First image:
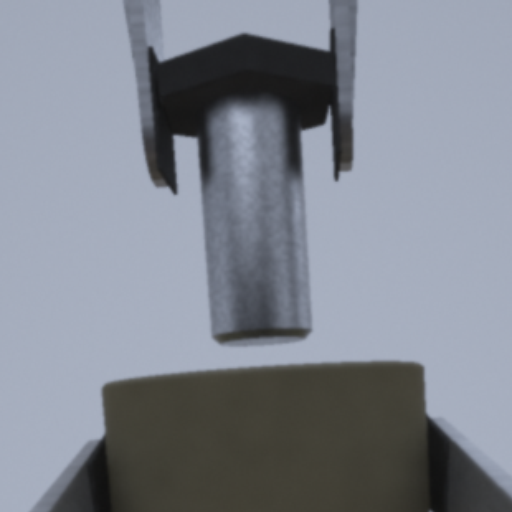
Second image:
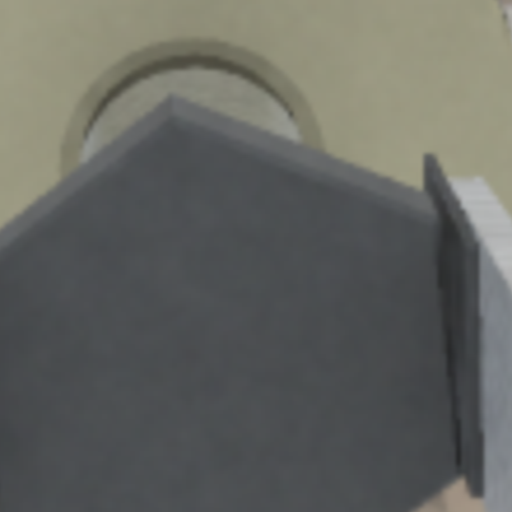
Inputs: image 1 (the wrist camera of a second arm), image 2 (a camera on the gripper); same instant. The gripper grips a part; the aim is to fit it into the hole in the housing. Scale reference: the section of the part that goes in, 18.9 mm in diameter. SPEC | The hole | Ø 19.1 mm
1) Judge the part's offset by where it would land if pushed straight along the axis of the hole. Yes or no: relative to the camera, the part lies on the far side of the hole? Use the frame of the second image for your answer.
No

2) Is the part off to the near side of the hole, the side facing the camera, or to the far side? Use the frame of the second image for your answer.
near
